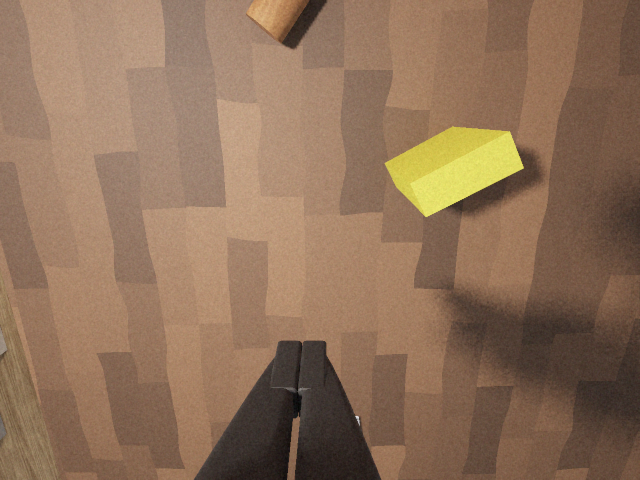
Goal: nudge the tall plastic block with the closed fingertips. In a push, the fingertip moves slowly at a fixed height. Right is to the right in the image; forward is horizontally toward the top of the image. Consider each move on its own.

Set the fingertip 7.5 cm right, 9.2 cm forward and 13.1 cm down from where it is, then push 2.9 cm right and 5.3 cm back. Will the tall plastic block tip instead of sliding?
Yes

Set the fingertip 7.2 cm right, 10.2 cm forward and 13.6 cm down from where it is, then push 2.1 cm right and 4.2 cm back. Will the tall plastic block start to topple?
Yes

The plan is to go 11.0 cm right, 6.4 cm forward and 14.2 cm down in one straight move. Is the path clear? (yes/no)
no

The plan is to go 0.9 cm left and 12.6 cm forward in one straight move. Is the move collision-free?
Yes.
